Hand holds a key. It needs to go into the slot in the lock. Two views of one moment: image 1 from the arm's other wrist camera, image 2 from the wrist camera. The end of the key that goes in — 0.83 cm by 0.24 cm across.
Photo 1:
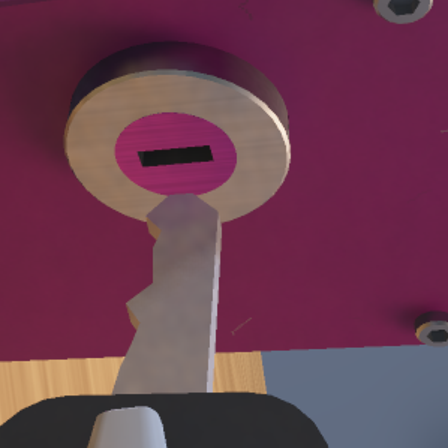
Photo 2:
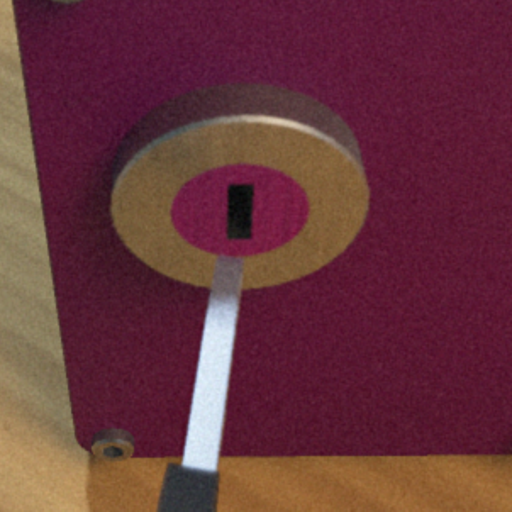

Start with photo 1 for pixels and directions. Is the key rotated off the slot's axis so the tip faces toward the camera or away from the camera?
Away
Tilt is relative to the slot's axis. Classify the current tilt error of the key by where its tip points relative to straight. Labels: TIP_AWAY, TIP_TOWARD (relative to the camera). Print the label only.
TIP_AWAY
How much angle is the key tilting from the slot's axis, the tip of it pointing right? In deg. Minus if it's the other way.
2
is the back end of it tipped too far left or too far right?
left
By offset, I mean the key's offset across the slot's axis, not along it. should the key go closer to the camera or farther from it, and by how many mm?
farther from the camera, 2 mm
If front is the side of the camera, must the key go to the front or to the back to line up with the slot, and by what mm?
To the back, 2 mm.
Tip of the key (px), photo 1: [183, 202]
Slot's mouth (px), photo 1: [175, 156]
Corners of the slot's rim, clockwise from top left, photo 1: [136, 151], [209, 144], [214, 160], [142, 166]
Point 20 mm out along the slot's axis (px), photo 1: [163, 316]
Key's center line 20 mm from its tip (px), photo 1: [164, 363]
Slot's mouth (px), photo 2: [239, 212]
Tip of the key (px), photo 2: [230, 265]
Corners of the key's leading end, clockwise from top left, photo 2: [218, 254], [244, 258], [242, 275], [217, 271]
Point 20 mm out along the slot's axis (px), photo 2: [255, 393]
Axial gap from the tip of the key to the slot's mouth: 8 mm
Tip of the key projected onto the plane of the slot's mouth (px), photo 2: [226, 201]
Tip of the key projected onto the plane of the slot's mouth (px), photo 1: [186, 146]
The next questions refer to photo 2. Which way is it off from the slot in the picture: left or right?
Left
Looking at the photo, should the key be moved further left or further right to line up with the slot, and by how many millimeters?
Further right, 1 mm
